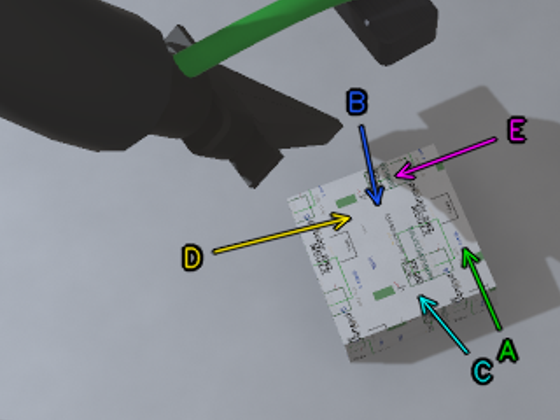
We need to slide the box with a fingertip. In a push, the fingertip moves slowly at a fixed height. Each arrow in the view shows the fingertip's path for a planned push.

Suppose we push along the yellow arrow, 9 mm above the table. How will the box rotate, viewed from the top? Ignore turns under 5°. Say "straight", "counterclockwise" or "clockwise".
clockwise
